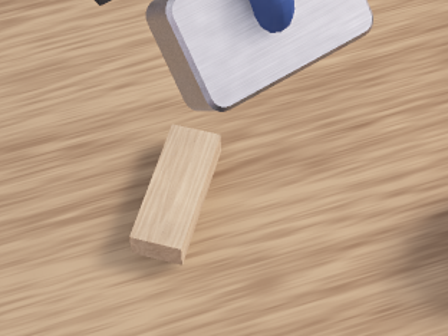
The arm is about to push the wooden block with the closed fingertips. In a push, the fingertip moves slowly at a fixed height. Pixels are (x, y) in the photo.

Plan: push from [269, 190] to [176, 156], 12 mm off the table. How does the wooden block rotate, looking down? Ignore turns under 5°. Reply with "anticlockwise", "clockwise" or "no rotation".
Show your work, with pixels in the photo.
In the photo, it goes mostly left.
The center of mass is at [177, 192].
The push's line passes above the center of mass.
Pushing left, above the center of mass, turns it counterclockwise.
Answer: anticlockwise
